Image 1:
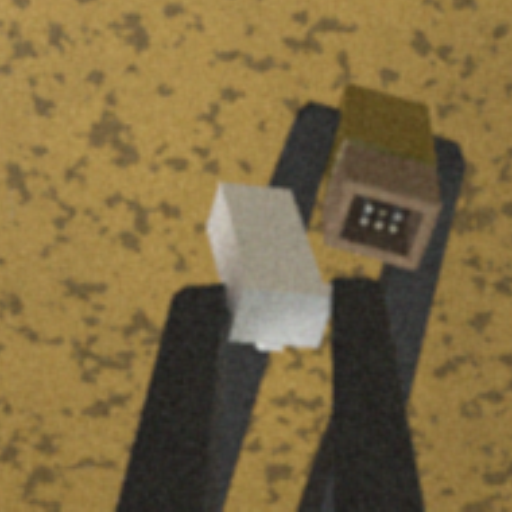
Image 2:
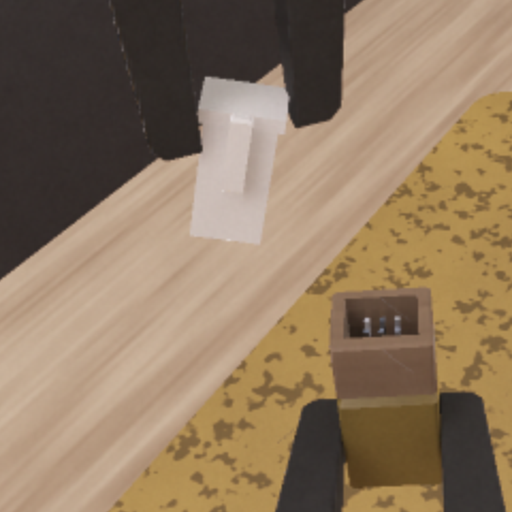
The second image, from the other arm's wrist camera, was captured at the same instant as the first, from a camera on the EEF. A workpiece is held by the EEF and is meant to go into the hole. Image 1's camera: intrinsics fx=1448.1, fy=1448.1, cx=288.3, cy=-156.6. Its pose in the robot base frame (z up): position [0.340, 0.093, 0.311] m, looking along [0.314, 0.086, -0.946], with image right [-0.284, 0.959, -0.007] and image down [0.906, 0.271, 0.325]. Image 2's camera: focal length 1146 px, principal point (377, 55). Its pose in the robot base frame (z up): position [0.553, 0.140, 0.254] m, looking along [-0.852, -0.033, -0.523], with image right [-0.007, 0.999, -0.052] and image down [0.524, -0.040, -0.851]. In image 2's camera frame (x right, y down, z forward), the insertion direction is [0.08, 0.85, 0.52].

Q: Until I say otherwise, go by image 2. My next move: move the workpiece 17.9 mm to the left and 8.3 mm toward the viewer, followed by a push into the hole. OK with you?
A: Not yet. That move goes the wrong way. Tilt the workpiece's rear end 15° to the left and 3° away from the viewer, pivoting on its tip. Move the workpiece 17.9 mm to the right and 8.3 mm toward the viewer. Then slide it straight in.
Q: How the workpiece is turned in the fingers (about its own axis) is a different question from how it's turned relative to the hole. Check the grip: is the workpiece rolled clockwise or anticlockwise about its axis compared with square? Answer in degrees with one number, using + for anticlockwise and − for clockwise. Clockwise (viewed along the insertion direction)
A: -20
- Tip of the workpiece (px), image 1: (248, 206)
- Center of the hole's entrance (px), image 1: (381, 225)
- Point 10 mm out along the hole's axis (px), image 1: (383, 270)
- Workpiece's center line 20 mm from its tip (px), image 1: (281, 317)
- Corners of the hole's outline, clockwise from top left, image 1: (354, 193), (424, 212), (407, 257), (338, 238)
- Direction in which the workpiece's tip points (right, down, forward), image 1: [-0.21, -0.38, 0.90]
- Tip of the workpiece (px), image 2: (227, 225)
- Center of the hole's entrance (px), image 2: (380, 316)
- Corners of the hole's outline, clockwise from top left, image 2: (344, 299), (417, 294), (418, 334), (343, 338)
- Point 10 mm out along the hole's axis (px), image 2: (374, 258)
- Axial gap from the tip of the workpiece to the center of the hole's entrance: 12.6 mm
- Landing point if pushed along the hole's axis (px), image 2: (241, 296)
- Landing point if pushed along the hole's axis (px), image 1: (254, 153)
